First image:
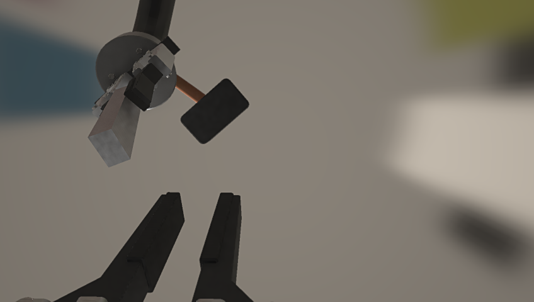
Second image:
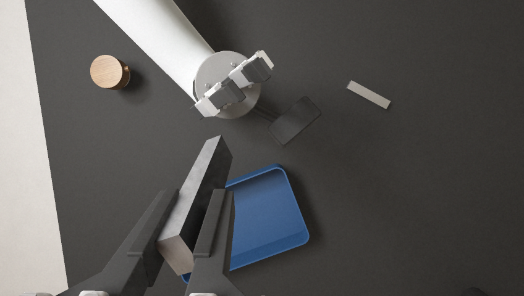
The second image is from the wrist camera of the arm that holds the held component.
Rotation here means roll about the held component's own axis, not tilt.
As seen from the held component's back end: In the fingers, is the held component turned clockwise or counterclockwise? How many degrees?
22.2° counterclockwise
